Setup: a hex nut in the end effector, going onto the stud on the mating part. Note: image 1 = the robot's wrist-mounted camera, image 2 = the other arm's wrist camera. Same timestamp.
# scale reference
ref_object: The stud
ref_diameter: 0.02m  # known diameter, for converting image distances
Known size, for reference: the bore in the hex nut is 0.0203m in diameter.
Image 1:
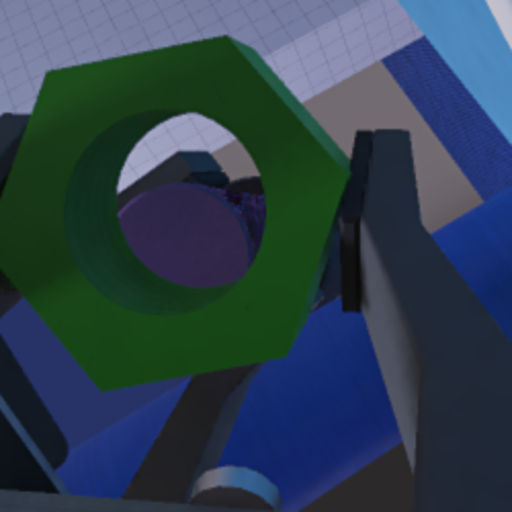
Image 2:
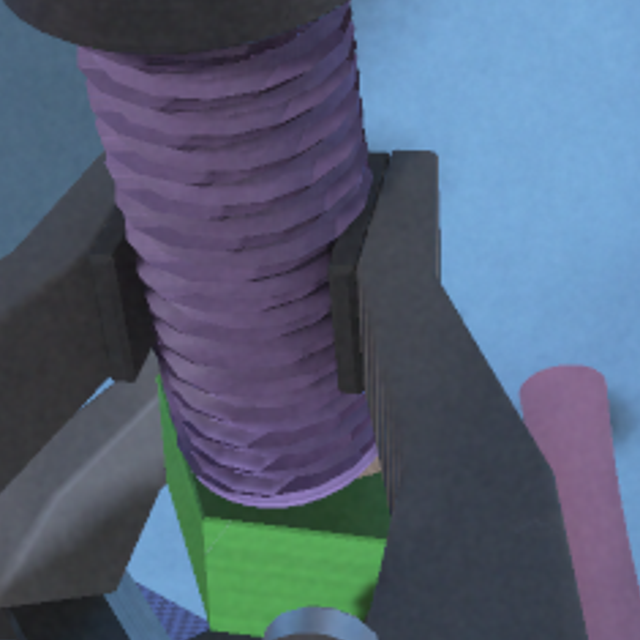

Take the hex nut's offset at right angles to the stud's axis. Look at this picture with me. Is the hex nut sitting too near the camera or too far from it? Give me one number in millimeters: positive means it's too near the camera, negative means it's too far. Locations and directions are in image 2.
-7.2 mm
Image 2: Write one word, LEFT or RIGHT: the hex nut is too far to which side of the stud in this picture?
RIGHT
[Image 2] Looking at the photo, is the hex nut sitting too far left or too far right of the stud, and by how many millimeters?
Too far right, 5.0 mm
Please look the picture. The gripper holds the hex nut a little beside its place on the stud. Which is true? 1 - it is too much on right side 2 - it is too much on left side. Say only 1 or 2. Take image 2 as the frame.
1
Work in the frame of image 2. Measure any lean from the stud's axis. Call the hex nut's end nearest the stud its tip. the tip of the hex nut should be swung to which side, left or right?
left
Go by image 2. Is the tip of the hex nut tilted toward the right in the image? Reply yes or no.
yes
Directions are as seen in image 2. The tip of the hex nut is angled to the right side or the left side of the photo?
It is angled to the right side.
